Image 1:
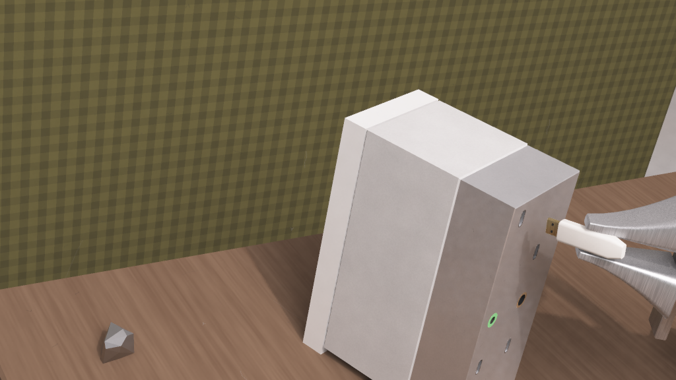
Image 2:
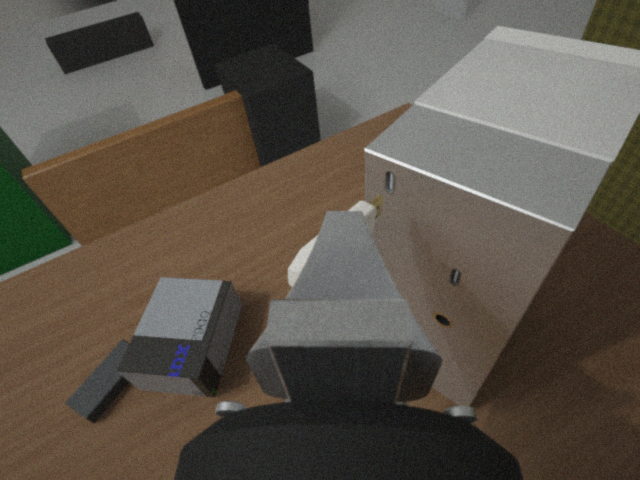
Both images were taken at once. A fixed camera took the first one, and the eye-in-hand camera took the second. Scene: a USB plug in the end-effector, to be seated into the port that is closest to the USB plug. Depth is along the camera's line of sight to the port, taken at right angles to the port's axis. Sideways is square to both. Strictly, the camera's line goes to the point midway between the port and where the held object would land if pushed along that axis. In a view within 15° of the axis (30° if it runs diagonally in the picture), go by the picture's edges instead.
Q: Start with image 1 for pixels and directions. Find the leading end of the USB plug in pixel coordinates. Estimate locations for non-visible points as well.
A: [547, 225]
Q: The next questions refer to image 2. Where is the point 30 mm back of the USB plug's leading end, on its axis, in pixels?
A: [318, 258]
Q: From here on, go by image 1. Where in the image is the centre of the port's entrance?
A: [522, 218]
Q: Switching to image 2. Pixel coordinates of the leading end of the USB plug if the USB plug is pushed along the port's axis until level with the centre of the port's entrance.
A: [399, 184]
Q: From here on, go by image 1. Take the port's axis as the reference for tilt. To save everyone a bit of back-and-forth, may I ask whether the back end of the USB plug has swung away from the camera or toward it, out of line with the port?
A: Toward
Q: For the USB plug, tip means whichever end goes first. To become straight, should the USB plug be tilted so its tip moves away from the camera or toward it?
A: It should be tilted so its tip moves toward the camera.
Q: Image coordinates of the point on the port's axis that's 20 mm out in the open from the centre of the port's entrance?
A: [557, 237]
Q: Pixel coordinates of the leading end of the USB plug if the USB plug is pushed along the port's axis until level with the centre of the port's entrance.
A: [526, 214]
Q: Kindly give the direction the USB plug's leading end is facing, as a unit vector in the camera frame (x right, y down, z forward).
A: [-0.78, -0.29, 0.56]
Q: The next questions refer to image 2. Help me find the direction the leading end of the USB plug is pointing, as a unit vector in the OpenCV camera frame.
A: [0.63, -0.52, 0.58]
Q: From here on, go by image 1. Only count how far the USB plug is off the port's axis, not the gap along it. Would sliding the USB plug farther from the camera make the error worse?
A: Yes
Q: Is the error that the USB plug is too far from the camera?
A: Yes
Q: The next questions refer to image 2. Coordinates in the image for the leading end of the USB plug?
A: [379, 205]
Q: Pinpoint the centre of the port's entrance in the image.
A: [389, 182]
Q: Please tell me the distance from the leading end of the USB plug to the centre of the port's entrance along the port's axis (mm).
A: 12.0 mm
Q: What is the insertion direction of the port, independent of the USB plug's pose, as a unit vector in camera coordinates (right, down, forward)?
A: [0.63, -0.63, 0.46]
